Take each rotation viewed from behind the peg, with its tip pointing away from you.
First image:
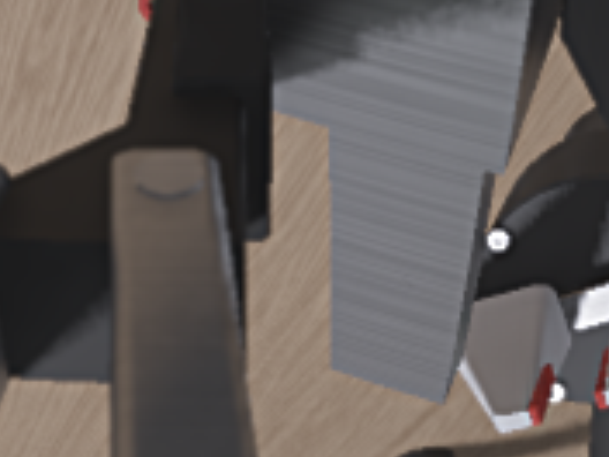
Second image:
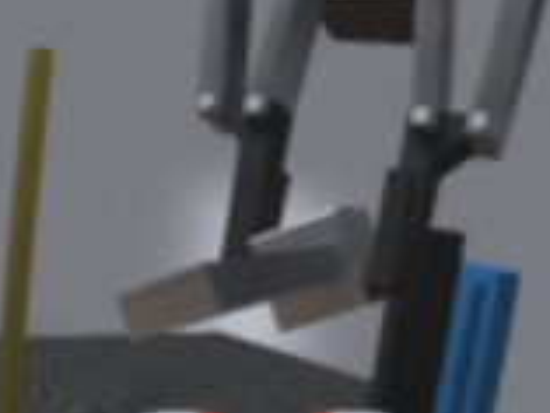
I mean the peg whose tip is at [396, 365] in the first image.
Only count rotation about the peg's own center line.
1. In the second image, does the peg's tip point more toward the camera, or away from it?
Toward

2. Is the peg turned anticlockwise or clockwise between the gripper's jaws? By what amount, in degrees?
Clockwise, 26.7°

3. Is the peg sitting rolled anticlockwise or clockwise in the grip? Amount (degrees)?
Clockwise, 26.7°
